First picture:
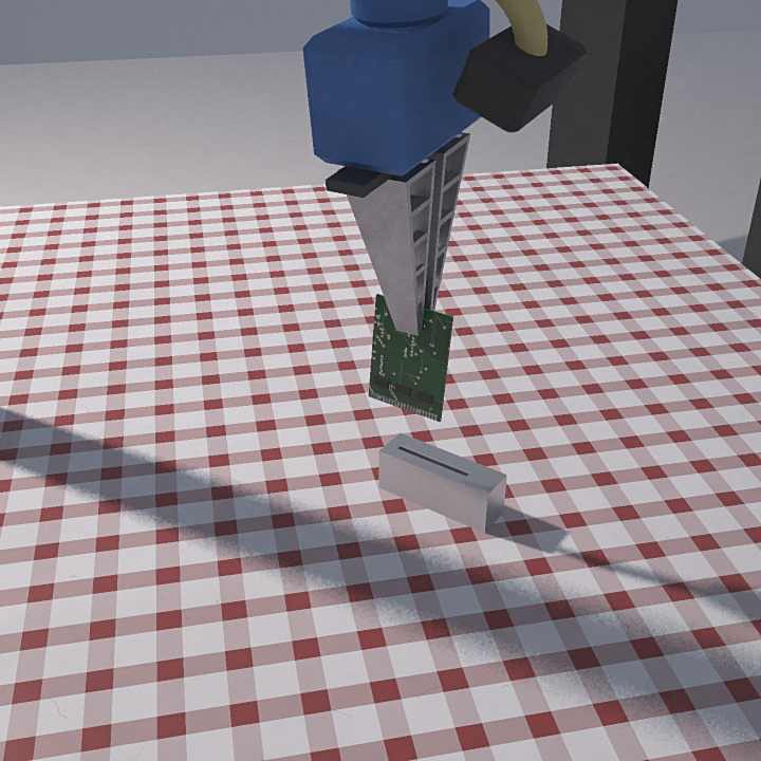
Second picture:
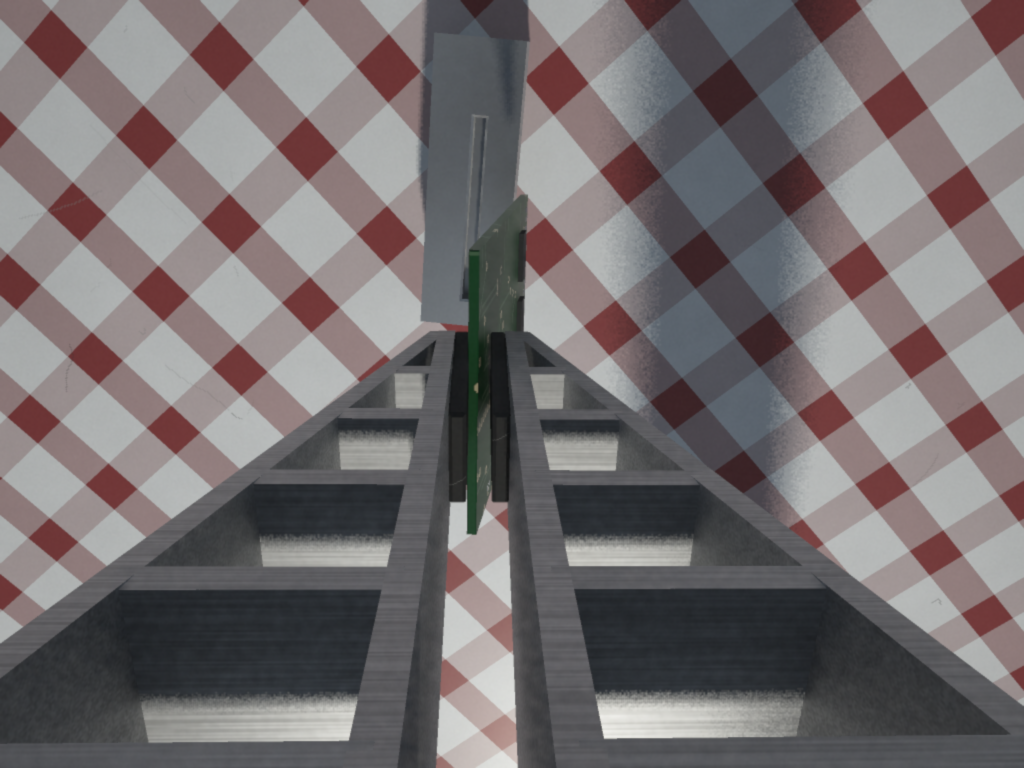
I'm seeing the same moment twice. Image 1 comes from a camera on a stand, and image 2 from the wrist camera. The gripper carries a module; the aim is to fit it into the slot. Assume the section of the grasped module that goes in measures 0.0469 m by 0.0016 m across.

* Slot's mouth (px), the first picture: (432,460)
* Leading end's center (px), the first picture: (404,408)
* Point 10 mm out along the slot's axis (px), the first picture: (433,446)
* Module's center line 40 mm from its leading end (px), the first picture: (410,346)
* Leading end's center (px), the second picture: (521,300)
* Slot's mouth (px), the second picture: (473,212)
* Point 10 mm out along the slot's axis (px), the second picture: (469,219)
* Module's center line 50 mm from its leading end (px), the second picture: (487,371)
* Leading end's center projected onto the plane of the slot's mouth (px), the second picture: (526,258)
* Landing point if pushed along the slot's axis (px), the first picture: (403,466)
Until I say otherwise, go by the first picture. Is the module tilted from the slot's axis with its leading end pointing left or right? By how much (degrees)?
Left, 4°
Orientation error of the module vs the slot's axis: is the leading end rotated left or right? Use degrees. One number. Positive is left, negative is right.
+4
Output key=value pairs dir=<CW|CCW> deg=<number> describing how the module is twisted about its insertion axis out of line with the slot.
dir=CCW deg=4
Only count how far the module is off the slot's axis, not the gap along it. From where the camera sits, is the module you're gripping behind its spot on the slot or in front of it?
In front
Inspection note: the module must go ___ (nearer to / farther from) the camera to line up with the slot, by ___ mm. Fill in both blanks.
Farther from, 7.1 mm
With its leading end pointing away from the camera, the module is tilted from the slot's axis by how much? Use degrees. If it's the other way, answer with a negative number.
-3
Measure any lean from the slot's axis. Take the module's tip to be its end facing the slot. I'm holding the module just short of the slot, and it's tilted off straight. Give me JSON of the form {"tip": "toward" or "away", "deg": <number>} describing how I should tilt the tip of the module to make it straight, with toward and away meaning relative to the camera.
{"tip": "away", "deg": 3}
